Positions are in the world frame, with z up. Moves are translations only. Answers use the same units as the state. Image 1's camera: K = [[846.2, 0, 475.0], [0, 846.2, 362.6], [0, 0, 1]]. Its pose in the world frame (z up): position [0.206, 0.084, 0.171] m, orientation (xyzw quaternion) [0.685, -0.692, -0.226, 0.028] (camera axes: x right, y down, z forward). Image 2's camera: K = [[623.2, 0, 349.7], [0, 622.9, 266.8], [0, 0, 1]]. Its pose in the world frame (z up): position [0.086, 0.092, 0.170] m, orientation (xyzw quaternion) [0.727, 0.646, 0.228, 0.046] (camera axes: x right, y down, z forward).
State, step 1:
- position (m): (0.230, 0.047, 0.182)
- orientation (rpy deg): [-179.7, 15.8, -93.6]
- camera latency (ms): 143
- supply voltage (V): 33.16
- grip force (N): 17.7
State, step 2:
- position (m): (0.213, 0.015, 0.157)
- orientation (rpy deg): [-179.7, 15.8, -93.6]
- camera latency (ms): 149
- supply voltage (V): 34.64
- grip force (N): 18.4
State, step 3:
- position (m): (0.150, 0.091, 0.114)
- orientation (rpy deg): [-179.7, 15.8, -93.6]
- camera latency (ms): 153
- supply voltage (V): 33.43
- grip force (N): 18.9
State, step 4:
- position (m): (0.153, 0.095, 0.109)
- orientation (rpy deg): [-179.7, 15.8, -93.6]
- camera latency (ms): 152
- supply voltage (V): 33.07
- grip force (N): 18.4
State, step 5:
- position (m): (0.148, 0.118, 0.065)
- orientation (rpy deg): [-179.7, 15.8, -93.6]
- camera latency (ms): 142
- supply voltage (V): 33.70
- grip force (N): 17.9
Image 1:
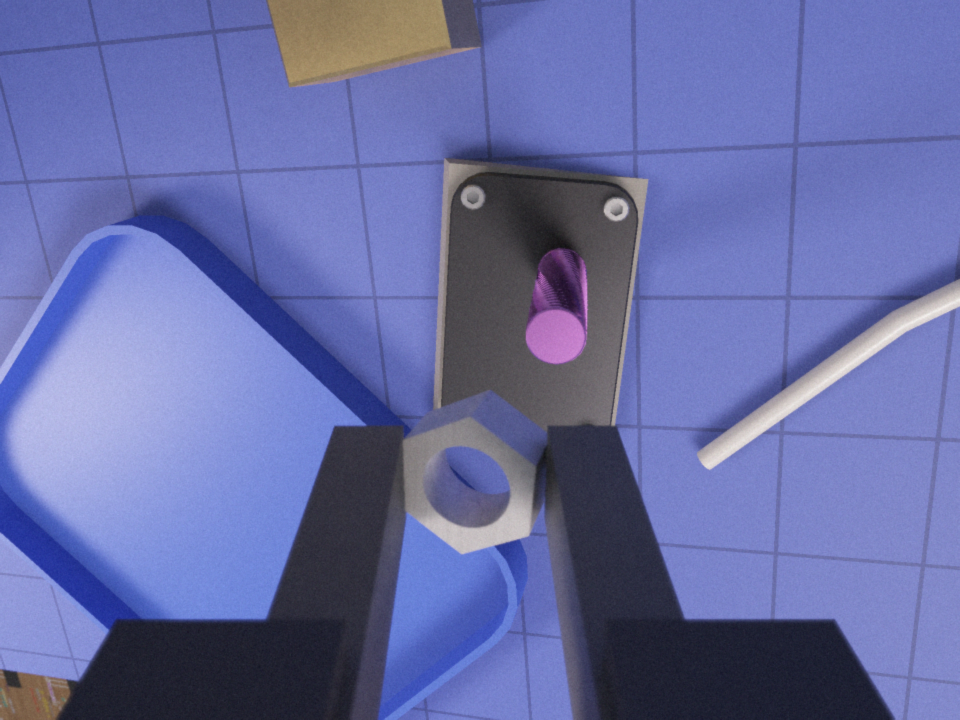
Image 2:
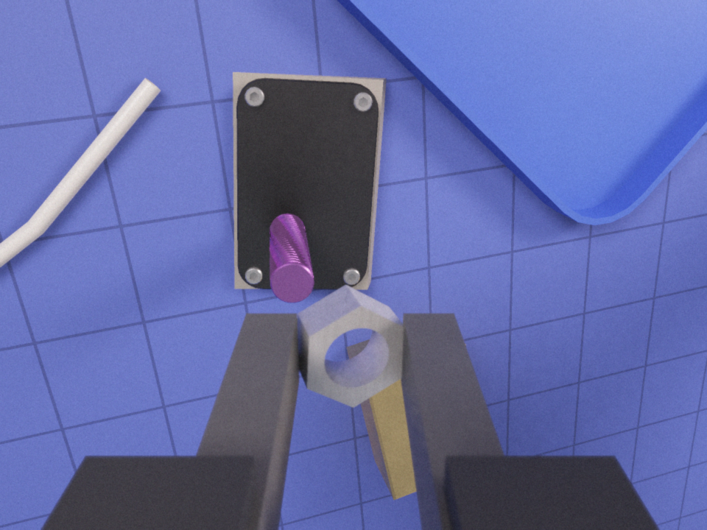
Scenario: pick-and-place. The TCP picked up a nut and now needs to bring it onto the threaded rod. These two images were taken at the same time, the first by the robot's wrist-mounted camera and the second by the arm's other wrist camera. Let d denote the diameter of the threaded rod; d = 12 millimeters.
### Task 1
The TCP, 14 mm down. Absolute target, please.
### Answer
(0.148, 0.118, 0.051)
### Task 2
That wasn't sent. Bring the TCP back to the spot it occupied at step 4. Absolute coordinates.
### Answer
(0.153, 0.095, 0.109)
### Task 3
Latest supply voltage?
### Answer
33.70 V
